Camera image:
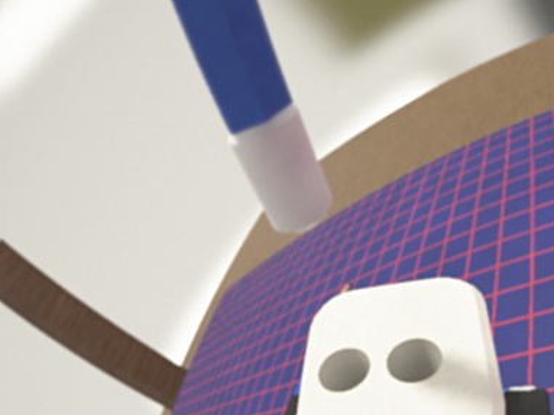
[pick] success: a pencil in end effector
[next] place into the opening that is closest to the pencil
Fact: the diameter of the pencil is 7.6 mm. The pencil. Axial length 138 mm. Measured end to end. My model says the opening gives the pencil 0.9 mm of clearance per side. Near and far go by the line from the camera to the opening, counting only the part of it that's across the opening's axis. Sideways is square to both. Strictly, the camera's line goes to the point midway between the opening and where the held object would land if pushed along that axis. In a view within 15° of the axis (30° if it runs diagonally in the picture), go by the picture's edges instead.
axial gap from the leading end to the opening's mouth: 29 mm
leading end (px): (305, 216)
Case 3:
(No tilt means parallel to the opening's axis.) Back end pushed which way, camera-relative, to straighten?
Away from the camera.
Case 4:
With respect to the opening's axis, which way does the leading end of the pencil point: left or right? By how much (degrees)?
5.6° right
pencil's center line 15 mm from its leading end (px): (254, 104)
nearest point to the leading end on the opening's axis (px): (278, 221)
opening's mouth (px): (343, 369)
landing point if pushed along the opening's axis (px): (363, 367)
